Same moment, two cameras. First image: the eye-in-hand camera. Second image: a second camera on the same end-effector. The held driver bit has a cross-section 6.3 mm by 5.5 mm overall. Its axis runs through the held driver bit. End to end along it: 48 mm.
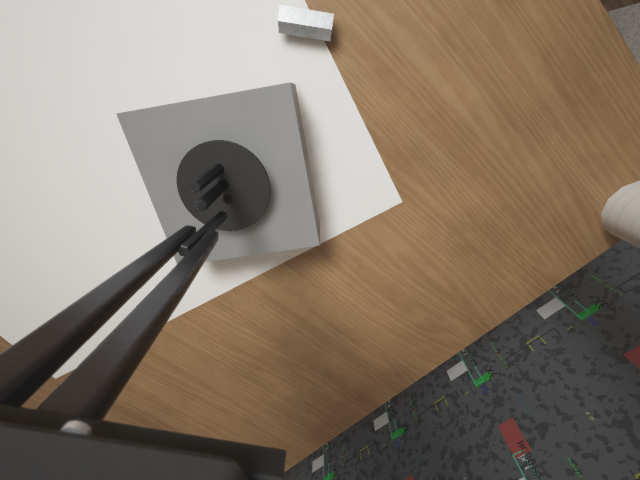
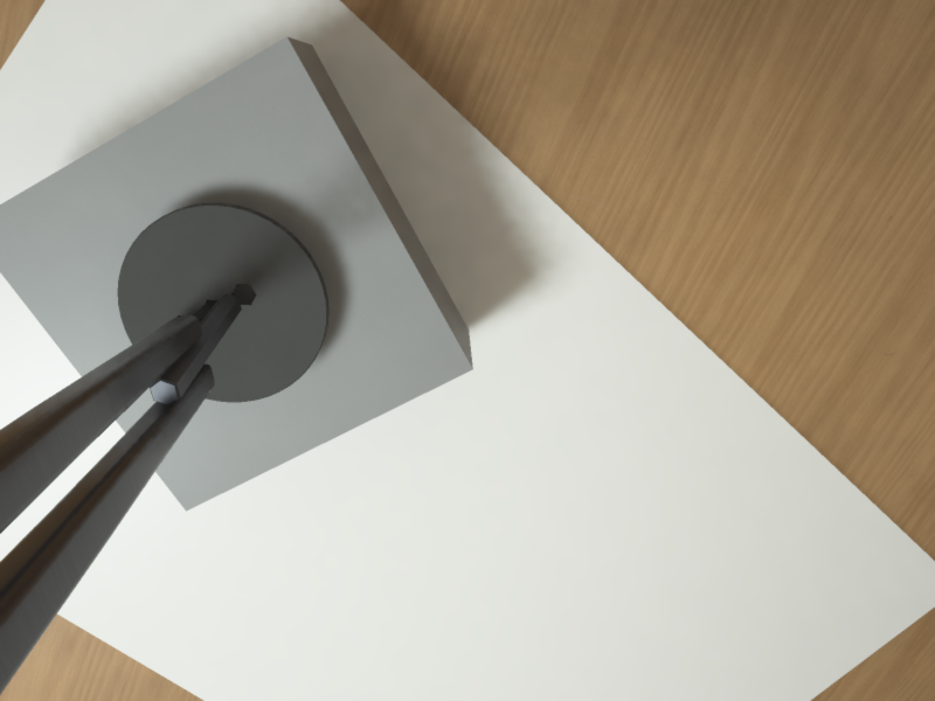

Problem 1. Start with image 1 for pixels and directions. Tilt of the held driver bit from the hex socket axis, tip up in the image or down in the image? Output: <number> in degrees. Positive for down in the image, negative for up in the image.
1
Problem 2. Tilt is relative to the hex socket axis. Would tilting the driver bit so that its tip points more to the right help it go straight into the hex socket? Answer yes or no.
no
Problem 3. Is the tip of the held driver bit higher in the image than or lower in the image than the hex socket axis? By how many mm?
Lower, 3 mm
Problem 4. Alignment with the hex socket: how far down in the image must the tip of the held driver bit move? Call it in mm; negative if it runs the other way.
-3
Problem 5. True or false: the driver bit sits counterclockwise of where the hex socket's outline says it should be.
False.
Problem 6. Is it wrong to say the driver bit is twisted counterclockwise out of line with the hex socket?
Yes
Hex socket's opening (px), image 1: (227, 199)
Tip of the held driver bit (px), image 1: (223, 215)
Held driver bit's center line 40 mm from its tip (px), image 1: (192, 243)
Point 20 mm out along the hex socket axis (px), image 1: (218, 210)
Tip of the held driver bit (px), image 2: (230, 304)
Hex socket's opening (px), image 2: (244, 294)
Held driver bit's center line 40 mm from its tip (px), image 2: (178, 373)
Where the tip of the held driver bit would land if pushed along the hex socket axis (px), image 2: (250, 283)
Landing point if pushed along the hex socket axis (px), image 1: (232, 204)
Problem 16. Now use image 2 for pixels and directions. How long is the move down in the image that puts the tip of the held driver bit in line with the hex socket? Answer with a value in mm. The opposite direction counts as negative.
3
